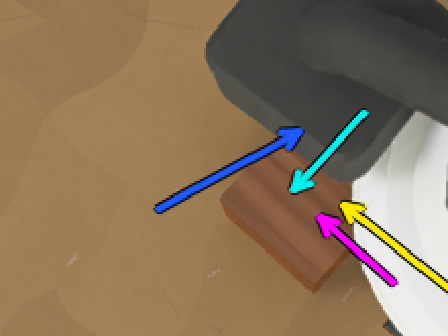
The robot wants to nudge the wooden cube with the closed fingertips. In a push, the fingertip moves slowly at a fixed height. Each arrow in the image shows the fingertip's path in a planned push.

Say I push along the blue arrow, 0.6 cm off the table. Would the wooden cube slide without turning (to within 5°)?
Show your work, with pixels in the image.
The push goes from (157, 209) to (299, 132).
In the image, it goes mostly right.
The center of mass is at (309, 203). Projected to the push's height, it's at (309, 209).
The push's line passes above the center of mass.
Pushing right, above the center of mass, turns it clockwise.
Answer: No.
